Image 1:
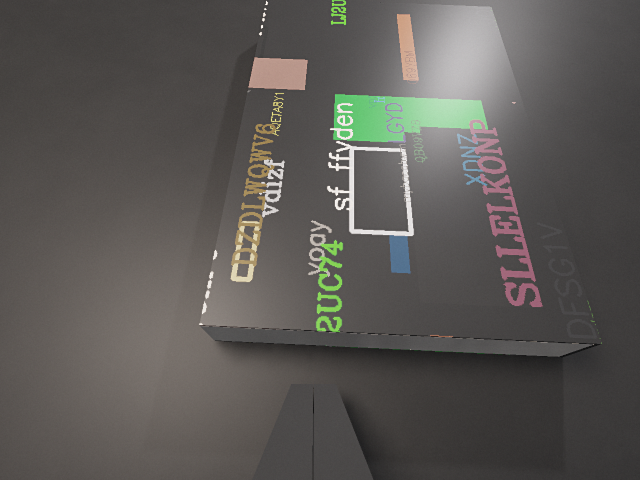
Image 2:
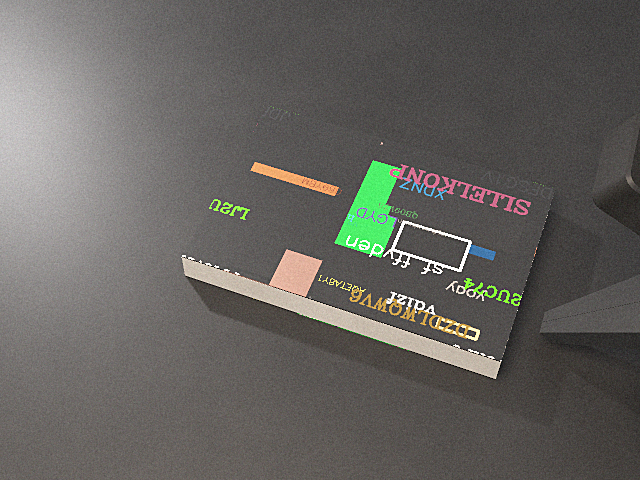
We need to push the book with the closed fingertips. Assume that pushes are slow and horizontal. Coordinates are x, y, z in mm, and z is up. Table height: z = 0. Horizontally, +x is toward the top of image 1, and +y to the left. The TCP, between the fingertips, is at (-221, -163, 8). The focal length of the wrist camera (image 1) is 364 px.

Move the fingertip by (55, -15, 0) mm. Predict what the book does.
It slides along with almost no turn.
